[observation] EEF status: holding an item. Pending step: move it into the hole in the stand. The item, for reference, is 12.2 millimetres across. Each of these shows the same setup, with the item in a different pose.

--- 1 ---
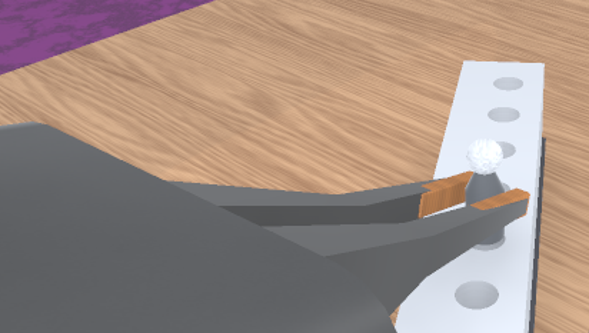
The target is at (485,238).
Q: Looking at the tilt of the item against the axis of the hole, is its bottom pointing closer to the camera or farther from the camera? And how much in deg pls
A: 0°
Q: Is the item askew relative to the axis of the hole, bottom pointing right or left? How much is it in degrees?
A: 0°
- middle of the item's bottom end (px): (485,234)
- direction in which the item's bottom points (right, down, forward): [0.01, 0.86, 0.52]

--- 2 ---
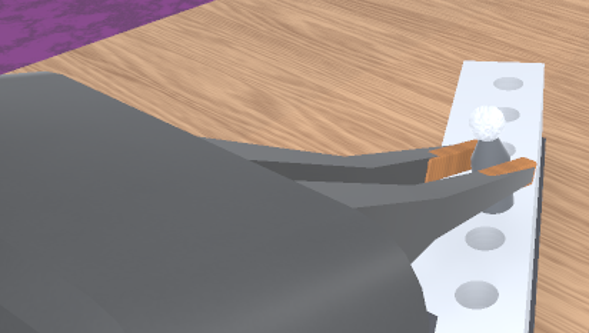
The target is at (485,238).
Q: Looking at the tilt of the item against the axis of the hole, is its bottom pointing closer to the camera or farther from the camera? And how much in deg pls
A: closer, 2°
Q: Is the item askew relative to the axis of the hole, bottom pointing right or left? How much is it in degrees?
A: right, 5°
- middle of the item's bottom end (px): (494,204)
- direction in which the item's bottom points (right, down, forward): [0.10, 0.87, 0.48]

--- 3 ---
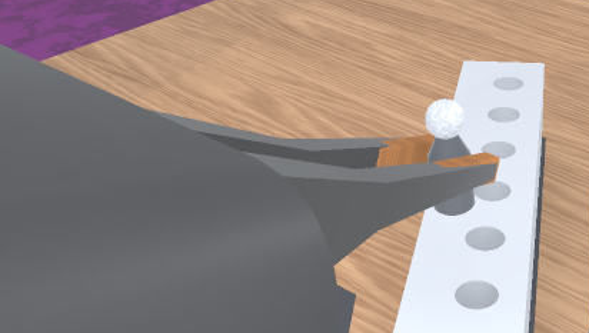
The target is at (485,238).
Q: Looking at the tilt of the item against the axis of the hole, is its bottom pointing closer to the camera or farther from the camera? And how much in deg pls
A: farther, 3°
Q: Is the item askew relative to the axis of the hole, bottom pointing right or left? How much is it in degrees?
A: right, 4°
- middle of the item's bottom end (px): (454,203)
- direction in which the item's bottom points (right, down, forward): [0.08, 0.83, 0.55]
